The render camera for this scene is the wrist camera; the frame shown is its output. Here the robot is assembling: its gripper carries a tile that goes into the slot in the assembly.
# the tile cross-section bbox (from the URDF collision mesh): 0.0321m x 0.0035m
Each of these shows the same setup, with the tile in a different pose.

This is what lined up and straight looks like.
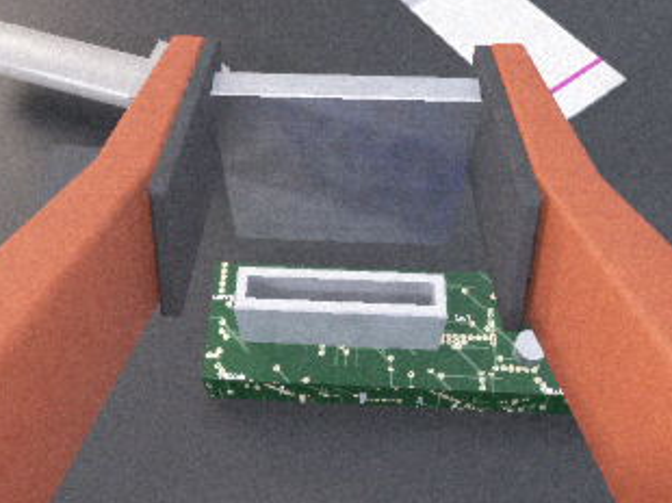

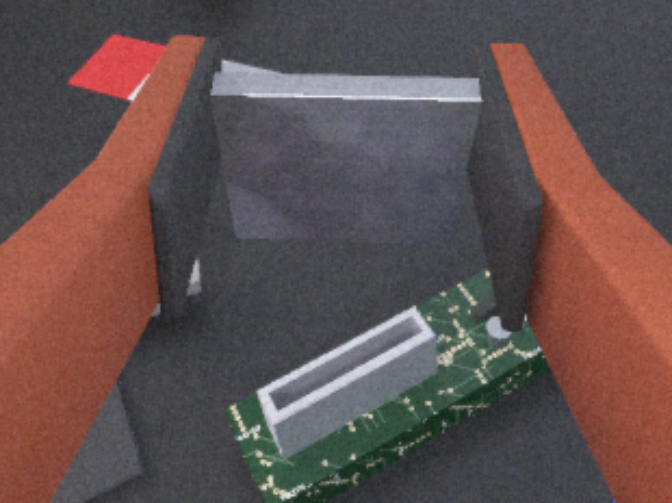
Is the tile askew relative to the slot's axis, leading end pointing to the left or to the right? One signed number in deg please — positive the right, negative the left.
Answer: -4

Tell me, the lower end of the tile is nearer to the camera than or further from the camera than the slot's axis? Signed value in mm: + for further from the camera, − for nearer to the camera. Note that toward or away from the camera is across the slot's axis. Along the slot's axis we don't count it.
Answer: -6

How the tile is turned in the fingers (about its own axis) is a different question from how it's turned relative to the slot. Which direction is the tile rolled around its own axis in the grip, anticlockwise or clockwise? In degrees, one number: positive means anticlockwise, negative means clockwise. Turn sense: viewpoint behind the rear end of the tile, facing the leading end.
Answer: 0
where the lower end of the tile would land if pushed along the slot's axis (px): (363,388)
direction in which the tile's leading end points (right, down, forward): [0.03, 0.64, 0.76]
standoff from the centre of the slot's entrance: 49 mm

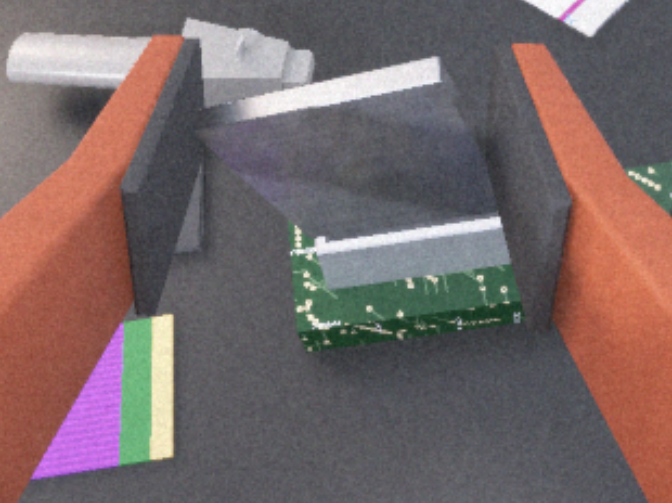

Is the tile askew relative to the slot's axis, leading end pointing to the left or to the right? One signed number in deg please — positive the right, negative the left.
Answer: 15

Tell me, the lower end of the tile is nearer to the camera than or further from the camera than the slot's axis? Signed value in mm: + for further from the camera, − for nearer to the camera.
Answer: -7

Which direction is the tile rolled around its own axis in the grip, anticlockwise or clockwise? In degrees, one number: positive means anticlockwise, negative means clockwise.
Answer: 1
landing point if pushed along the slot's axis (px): (412,256)
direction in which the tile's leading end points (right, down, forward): [0.42, 0.54, 0.73]
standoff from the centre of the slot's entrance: 15 mm

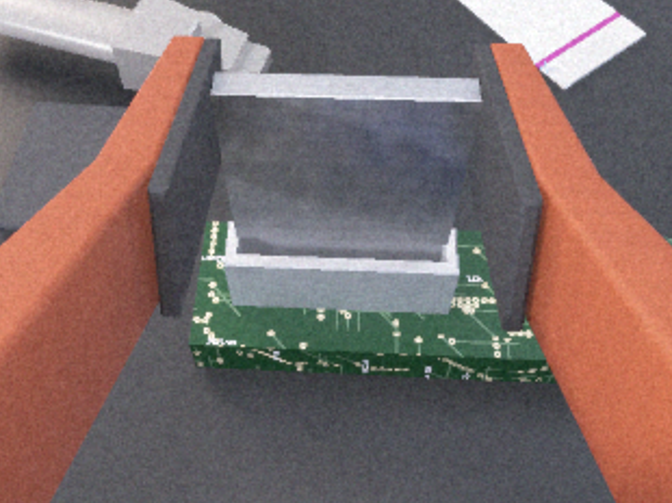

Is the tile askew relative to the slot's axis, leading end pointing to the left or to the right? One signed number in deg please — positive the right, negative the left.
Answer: 0

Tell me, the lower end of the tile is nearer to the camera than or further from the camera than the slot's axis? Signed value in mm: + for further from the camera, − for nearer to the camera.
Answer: 0

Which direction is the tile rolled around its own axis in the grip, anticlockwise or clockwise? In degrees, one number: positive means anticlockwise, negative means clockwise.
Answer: 0
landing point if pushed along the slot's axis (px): (341,244)
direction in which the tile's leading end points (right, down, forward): [0.03, 0.64, 0.77]
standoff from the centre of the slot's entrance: 4 mm

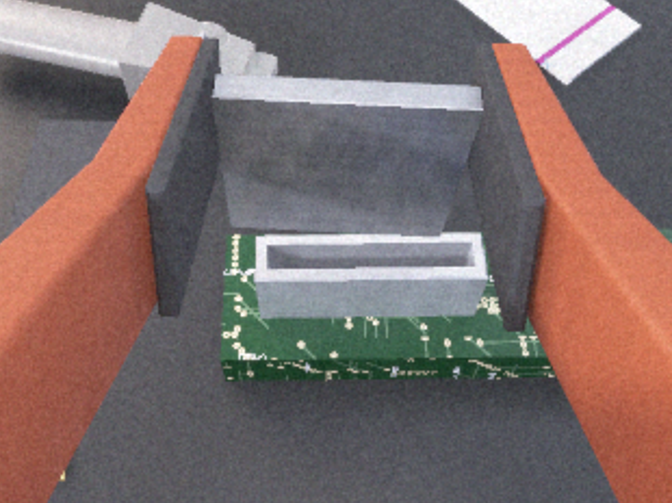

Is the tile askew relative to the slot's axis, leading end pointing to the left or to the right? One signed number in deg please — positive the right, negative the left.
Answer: -2

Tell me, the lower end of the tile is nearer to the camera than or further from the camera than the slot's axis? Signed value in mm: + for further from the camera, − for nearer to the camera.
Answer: 2

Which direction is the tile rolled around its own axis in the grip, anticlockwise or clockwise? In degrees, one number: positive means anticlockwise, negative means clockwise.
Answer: 0
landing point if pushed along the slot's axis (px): (334,240)
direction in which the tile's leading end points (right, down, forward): [0.00, 0.59, 0.80]
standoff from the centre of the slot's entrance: 6 mm

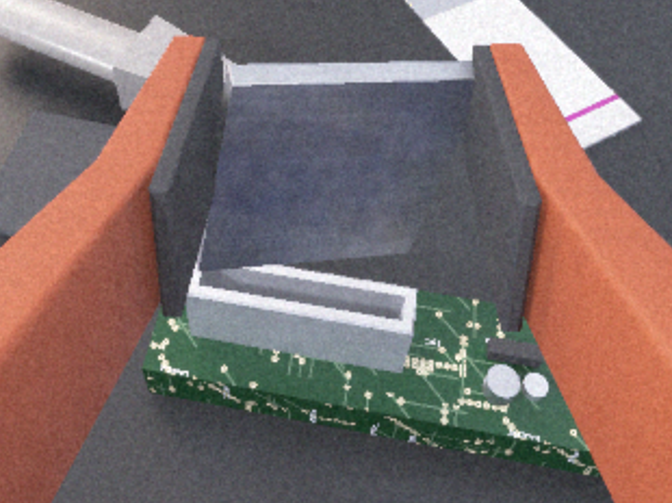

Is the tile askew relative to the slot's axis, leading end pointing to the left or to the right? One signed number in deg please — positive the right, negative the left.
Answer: -9

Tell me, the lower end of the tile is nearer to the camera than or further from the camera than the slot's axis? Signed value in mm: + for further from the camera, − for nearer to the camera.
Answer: 0

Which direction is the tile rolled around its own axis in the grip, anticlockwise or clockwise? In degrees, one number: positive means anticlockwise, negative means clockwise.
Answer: 17
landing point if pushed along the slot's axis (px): (301,291)
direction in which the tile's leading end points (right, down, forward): [-0.19, 0.75, 0.63]
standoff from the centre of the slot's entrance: 12 mm

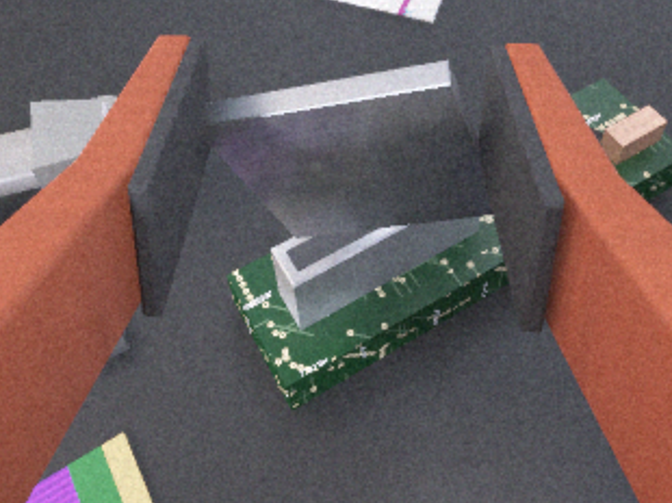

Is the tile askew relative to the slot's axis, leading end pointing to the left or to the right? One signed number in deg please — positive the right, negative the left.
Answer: 15

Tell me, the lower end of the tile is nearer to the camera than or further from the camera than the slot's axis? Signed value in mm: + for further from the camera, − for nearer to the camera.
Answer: -4

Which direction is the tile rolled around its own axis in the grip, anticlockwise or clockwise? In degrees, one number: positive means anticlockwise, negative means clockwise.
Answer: 1
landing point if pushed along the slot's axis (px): (394,236)
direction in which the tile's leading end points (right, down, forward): [0.35, 0.55, 0.76]
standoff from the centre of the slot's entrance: 6 mm

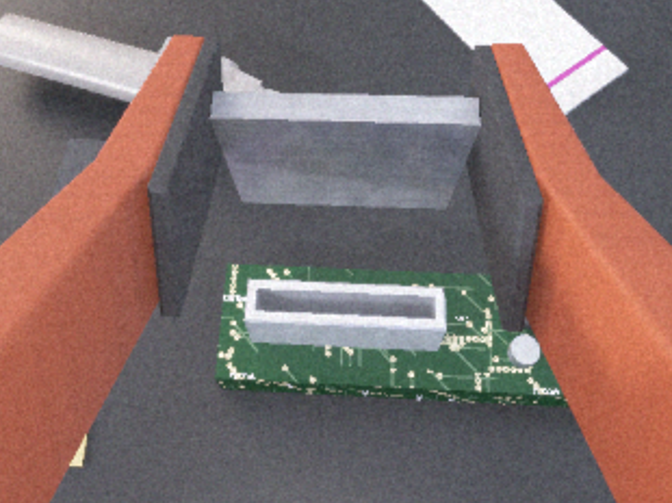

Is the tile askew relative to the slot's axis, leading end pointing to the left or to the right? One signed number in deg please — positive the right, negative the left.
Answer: 0

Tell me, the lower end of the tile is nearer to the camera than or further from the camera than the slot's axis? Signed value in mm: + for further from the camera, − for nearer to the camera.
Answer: 9

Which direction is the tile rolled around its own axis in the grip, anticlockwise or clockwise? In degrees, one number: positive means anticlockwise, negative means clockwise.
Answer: 0
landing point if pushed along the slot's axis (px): (342,256)
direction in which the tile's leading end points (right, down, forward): [0.05, 0.44, 0.89]
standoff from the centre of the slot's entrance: 29 mm
